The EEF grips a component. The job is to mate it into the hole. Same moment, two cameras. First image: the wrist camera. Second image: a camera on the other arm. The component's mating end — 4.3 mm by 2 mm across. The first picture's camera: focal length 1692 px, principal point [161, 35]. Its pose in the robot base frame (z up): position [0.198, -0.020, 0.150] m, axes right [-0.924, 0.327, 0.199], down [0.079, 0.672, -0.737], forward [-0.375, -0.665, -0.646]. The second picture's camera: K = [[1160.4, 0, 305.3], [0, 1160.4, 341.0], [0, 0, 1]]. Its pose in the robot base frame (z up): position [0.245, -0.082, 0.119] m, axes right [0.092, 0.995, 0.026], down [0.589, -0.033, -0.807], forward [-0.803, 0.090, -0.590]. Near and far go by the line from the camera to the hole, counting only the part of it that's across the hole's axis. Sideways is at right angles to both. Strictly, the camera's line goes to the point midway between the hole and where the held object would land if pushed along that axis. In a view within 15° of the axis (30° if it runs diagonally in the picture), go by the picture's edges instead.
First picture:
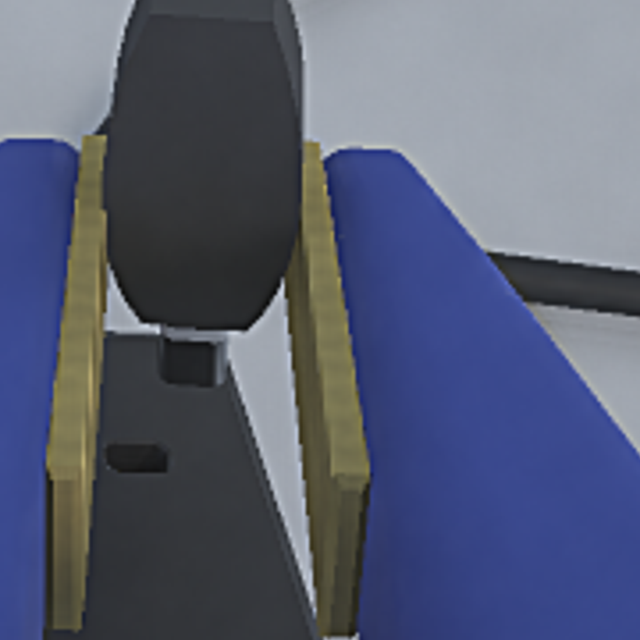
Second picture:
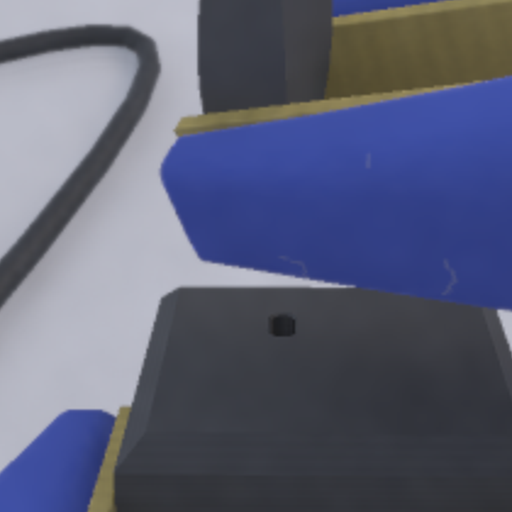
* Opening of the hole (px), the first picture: [138, 456]
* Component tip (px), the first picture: [191, 374]
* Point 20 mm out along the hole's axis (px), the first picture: [257, 250]
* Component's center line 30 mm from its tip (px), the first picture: [212, 16]
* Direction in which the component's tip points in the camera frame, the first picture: [-0.02, 0.74, 0.67]
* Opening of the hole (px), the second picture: [282, 324]
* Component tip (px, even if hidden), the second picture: [273, 241]
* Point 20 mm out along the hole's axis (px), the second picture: [283, 104]
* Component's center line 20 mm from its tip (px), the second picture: [267, 40]
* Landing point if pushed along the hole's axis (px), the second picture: [273, 319]
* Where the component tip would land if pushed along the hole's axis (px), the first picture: [150, 445]

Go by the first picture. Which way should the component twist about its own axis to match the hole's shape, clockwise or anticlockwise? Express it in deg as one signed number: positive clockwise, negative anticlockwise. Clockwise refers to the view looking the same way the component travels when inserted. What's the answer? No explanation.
-19

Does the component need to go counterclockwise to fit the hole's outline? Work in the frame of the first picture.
Yes

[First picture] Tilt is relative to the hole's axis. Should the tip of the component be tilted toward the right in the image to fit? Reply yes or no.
no

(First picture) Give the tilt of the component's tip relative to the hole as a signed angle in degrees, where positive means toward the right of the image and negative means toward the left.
+16°

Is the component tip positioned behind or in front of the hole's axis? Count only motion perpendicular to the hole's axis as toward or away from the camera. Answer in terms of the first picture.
Behind

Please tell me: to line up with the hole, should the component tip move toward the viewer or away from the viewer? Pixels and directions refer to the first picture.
Toward

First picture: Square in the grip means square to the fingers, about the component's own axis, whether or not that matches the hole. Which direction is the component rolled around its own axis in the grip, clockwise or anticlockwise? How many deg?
Clockwise, 4 deg

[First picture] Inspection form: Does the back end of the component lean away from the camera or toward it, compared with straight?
The back end leans 12° toward the camera.

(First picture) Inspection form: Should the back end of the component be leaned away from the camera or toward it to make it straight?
The back end should be leaned 12° away from the camera.

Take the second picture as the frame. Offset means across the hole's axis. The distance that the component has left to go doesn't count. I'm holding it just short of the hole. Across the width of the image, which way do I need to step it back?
To the right.
